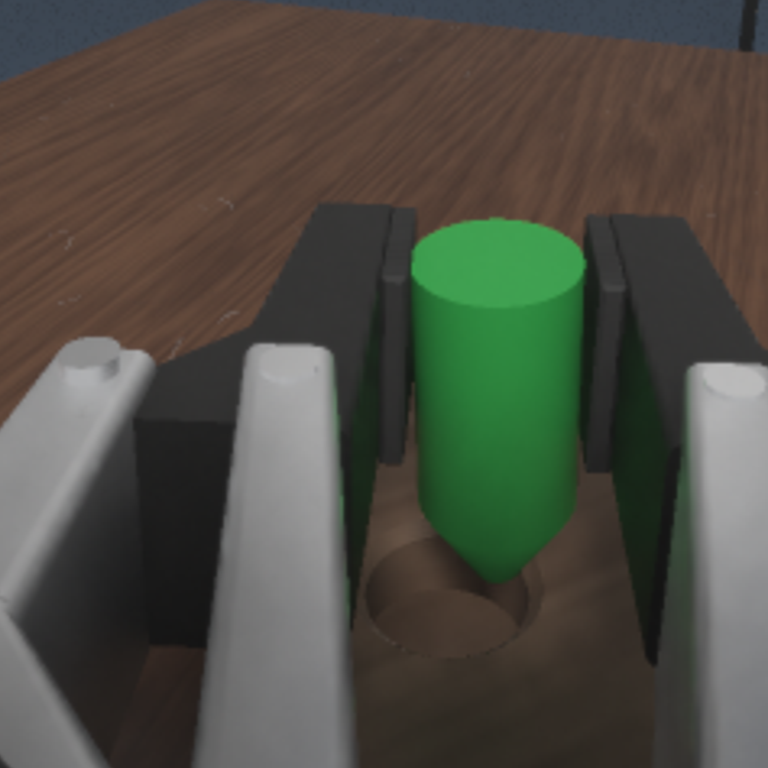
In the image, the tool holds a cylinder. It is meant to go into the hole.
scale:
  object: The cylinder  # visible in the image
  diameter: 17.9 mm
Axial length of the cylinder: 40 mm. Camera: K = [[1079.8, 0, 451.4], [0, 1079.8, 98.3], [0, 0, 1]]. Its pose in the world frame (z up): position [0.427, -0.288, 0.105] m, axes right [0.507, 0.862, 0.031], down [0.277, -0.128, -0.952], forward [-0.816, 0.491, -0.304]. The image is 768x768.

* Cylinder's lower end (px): (497, 565)
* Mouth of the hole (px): (447, 581)
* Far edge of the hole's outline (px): (451, 526)
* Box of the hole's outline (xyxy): [365, 526, 529, 646]
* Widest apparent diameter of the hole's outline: 164 px
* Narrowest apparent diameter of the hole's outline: 120 px
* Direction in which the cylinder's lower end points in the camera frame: [0.02, 0.93, 0.36]
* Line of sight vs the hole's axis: 48°
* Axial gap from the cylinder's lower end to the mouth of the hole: 2 mm
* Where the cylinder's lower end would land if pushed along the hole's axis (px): (496, 578)
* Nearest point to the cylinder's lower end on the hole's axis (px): (448, 568)

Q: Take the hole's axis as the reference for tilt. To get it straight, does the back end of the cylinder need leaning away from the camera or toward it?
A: Away from the camera

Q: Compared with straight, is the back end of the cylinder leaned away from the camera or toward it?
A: Toward the camera

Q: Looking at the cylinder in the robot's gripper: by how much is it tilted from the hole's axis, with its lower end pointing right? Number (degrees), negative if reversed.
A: +3

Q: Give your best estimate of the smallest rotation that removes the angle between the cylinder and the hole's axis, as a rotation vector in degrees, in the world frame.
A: [-4, -2, 0]

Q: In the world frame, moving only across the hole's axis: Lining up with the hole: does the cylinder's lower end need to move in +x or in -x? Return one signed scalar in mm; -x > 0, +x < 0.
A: +2

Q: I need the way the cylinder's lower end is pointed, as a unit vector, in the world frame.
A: [-0.03, 0.07, -1.00]

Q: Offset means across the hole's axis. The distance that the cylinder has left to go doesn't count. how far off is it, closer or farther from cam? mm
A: farther, 1 mm

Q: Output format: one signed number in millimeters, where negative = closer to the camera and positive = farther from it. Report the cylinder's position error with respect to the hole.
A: 1

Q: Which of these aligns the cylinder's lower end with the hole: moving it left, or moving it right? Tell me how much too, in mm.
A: Left, 6 mm
